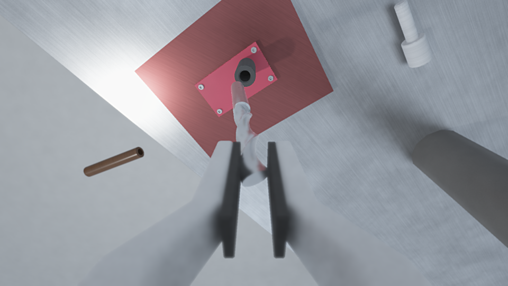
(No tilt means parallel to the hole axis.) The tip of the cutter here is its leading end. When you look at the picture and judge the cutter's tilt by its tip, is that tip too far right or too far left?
The tip is too far left.
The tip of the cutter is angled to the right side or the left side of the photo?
It is angled to the left side.
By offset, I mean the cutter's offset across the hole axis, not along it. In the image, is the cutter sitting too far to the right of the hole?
No
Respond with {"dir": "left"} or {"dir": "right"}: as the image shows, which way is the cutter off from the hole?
{"dir": "left"}
